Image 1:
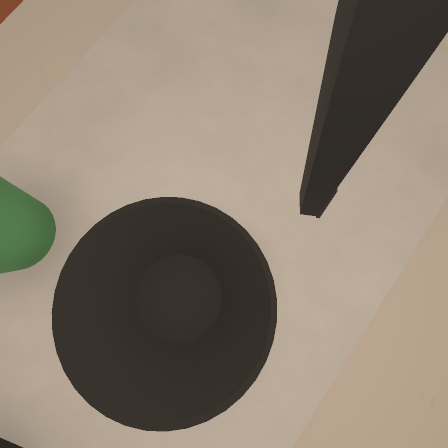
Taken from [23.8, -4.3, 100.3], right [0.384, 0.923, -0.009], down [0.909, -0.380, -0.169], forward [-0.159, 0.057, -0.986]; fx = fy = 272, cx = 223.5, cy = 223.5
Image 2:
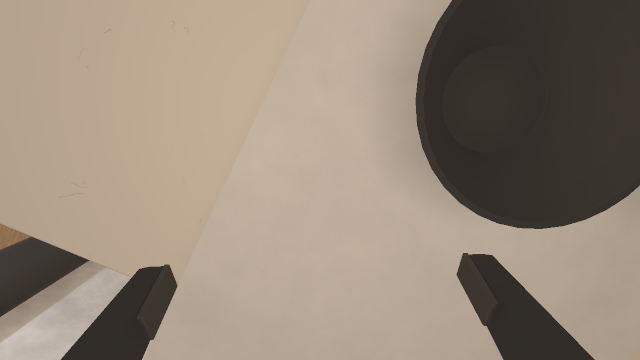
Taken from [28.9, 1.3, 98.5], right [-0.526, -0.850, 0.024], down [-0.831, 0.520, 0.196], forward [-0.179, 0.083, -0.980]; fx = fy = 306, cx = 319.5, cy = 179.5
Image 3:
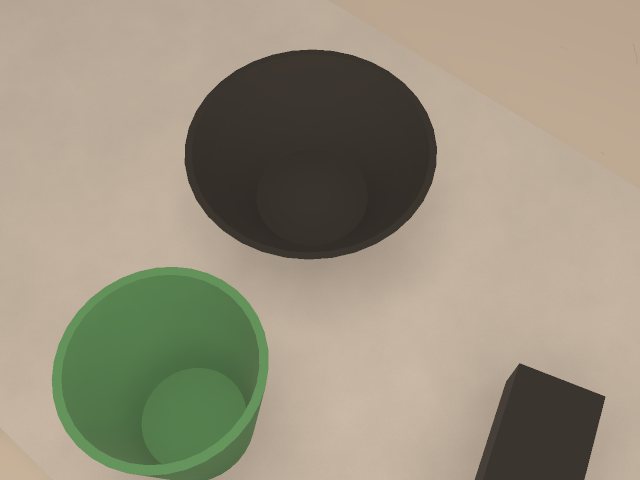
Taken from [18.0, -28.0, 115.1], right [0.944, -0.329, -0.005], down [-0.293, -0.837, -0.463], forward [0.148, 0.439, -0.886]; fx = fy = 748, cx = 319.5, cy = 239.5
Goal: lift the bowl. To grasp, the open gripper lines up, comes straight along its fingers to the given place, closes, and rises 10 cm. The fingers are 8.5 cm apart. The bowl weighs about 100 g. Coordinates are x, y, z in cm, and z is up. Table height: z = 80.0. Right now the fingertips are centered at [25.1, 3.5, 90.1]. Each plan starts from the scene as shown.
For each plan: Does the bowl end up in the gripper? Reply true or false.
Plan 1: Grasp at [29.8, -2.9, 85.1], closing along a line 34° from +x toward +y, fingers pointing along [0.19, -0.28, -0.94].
false
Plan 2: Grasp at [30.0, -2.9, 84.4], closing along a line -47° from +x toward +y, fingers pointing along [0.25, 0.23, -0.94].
false
